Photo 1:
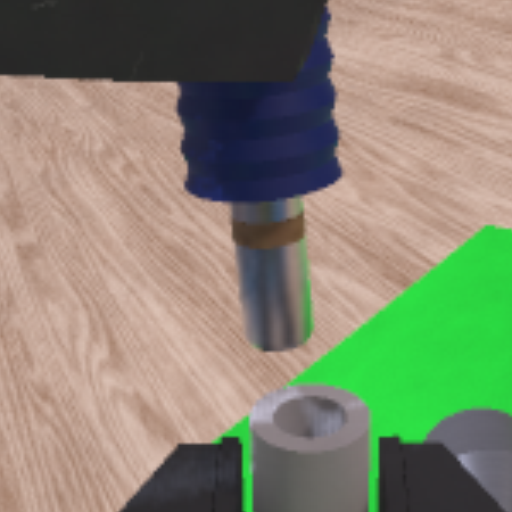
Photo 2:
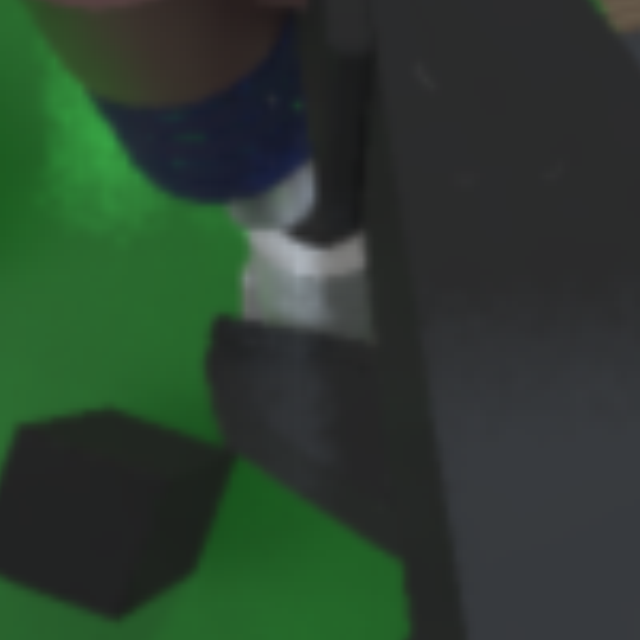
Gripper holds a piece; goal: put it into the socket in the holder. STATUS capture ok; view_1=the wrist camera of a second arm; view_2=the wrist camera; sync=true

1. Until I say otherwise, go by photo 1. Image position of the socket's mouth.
[310, 416]

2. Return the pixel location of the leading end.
[279, 338]

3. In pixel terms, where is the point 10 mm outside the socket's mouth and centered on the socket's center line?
[309, 325]

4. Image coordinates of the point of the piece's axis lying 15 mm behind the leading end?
[264, 185]

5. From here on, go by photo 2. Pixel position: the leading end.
[271, 193]

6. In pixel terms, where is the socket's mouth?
[322, 206]

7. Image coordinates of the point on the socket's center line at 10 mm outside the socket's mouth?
[315, 146]

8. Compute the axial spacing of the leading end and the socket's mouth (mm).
7.0

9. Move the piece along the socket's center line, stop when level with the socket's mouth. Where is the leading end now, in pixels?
[277, 233]

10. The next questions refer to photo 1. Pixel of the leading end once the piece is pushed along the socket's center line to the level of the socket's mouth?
[280, 401]

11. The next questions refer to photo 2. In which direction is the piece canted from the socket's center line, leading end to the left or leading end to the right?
Right

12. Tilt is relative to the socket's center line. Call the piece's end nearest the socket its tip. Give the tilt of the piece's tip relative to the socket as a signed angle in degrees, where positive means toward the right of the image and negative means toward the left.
+7°

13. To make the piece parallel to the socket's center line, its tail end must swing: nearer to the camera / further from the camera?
Further

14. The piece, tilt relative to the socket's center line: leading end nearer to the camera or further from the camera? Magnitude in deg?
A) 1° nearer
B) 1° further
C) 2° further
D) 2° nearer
C

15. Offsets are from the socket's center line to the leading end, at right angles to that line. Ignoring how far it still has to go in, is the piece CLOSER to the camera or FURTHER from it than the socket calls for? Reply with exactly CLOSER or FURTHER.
CLOSER

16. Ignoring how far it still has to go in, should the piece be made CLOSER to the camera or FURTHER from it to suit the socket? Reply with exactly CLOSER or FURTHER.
FURTHER

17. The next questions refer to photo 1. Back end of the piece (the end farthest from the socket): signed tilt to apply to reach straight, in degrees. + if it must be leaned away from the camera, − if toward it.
-6°

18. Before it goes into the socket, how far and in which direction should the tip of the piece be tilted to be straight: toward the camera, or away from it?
6° away from the camera

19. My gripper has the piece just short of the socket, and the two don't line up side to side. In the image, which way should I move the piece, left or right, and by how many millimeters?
Right, 2.8 mm
